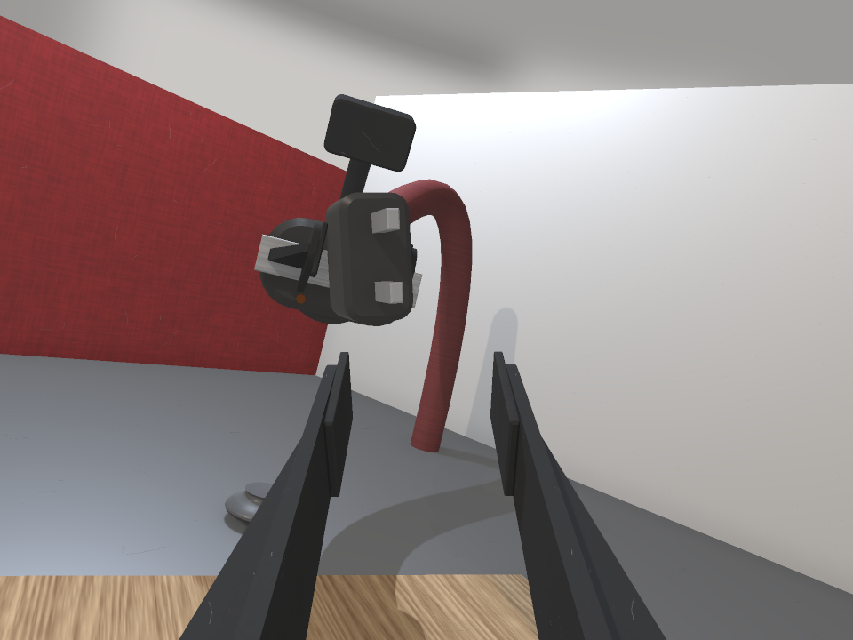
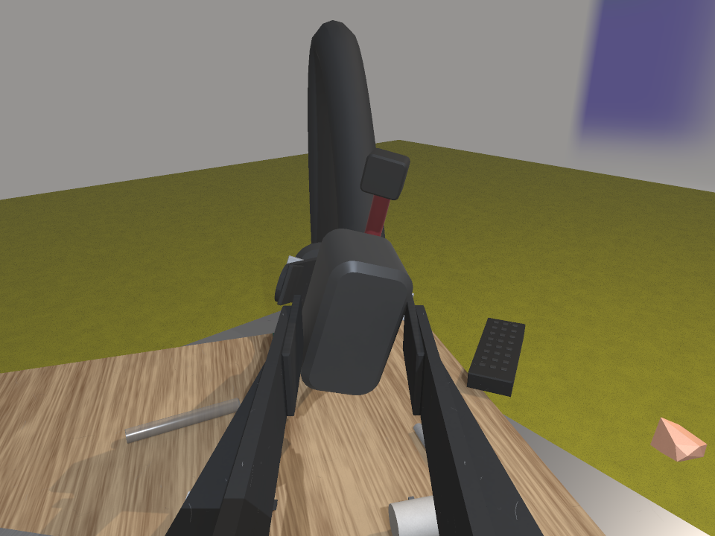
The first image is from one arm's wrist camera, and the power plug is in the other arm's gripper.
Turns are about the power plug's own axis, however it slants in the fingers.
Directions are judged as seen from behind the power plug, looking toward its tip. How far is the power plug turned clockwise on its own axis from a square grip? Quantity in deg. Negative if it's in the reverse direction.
16
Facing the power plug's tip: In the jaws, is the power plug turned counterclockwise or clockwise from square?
Counterclockwise
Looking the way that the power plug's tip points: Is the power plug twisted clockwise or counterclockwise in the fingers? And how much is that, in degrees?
16 degrees clockwise
